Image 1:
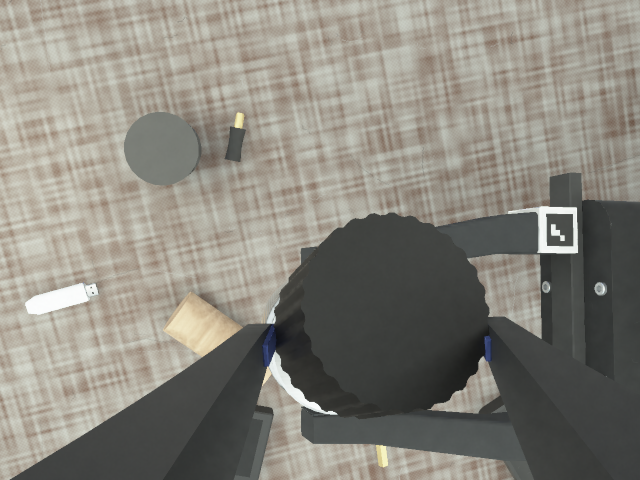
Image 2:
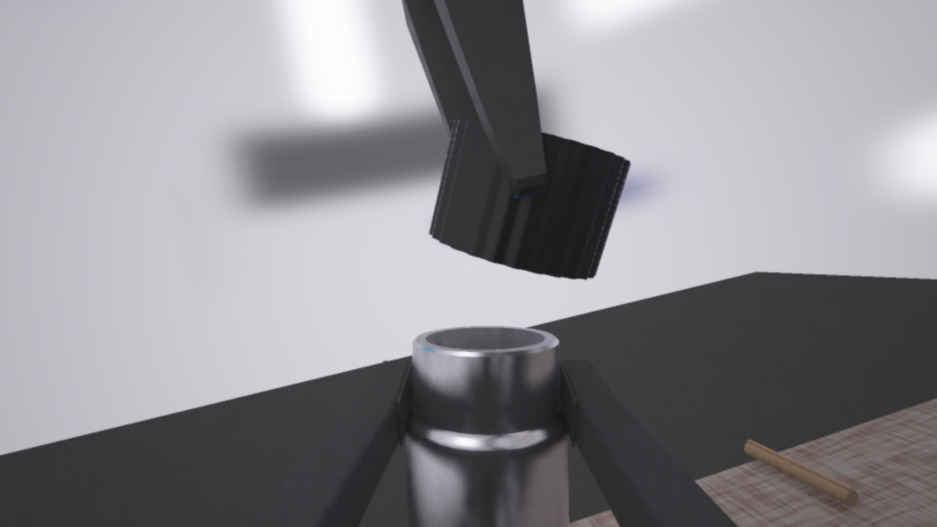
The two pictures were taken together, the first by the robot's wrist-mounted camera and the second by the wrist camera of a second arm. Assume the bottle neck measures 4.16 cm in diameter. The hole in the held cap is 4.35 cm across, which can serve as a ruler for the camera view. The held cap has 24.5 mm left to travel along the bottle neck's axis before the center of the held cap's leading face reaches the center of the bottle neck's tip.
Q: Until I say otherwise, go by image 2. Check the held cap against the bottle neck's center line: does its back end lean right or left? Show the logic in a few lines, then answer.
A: Leading end at (511, 251)
10 mm back along its center line: (520, 216)
If it were straight, that would be at (510, 215)
The difference has a component of 9.4 px right
At about 3.61 px/mm, that's 9.4 / 3.61 = 2.6 mm
Its back end leans asin(2.6 / 10) = 15° that way, so its leading end points left
So: right
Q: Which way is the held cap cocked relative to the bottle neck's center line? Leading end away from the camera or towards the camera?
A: away
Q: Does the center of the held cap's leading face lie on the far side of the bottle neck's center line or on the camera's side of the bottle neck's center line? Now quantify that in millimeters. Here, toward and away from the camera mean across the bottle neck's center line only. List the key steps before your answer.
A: Leading end at (511, 251), bottle neck at (485, 336)
Gap along the axis ≈ 24.5 mm
Pushed straight on, it lands at (512, 338)
Its miss has a component of 1.2 px towards the camera
Scale that way ≈ 0.66 px/mm
Offset = 1.2 / 0.66 = 1.8 mm
So: camera's side, 1.8 mm
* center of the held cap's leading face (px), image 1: (356, 330)
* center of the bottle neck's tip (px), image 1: (337, 347)
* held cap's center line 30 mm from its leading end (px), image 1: (398, 308)
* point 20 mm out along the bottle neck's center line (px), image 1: (347, 356)
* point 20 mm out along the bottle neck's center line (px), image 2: (484, 267)
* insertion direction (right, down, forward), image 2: [0.01, 1.00, 0.01]
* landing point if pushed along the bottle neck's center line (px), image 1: (344, 323)
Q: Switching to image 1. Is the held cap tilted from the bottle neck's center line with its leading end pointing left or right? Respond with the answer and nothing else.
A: left
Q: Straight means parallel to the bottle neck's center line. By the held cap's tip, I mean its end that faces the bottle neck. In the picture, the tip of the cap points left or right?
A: left
